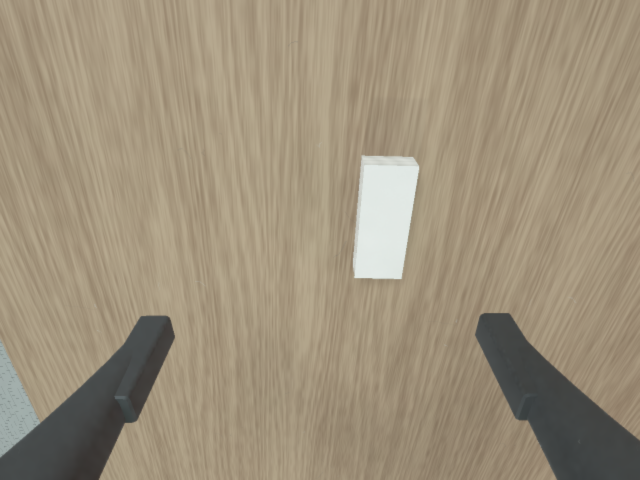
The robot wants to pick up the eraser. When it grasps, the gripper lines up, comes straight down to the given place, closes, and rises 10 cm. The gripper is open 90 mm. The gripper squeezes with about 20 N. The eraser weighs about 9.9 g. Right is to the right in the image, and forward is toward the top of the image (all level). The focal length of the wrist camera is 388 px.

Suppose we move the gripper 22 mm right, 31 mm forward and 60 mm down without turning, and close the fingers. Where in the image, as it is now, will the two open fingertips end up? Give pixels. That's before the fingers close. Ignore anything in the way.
(266, 161) and (496, 158)

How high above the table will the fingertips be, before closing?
5 mm

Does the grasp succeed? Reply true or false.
true
